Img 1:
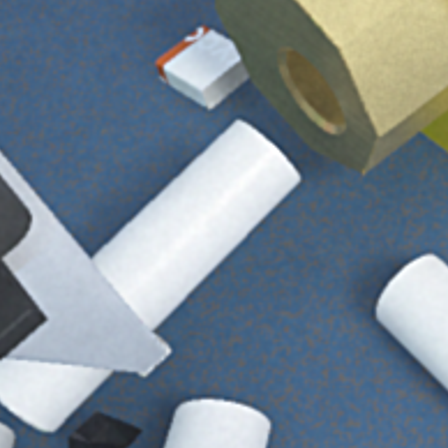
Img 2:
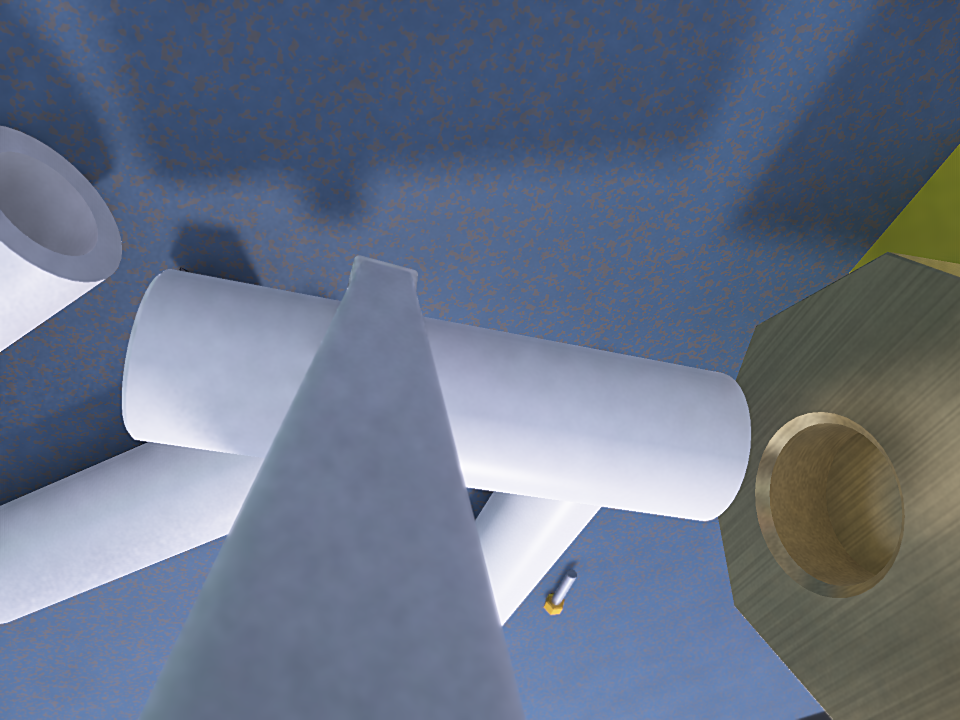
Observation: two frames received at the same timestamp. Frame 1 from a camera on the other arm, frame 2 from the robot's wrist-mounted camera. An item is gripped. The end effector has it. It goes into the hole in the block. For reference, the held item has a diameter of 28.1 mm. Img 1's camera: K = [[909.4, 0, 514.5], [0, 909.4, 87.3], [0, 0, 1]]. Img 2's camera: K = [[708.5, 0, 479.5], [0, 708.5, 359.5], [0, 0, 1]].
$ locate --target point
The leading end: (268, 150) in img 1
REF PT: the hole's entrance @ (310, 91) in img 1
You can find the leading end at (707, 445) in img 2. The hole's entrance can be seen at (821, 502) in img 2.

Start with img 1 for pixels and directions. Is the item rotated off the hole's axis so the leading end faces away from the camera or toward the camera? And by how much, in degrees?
toward, 7°
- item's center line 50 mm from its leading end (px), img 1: (150, 267)
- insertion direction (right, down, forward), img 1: [0.68, -0.54, 0.50]
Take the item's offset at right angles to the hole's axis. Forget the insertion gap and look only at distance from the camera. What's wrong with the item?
Too far from the camera.
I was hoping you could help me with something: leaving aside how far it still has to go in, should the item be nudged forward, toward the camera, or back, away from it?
forward
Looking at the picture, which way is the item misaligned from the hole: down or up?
Down
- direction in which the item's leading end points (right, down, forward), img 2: [0.97, 0.17, 0.19]
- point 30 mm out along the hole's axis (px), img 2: (690, 503)
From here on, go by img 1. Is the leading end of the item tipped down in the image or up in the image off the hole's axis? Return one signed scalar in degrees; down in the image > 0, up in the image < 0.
-9
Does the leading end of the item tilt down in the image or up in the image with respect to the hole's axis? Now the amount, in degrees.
up, 9°
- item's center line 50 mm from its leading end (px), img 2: (450, 403)
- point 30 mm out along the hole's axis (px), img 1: (234, 144)
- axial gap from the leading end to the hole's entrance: 19.9 mm
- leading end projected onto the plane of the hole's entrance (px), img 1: (316, 116)
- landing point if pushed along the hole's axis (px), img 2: (788, 447)
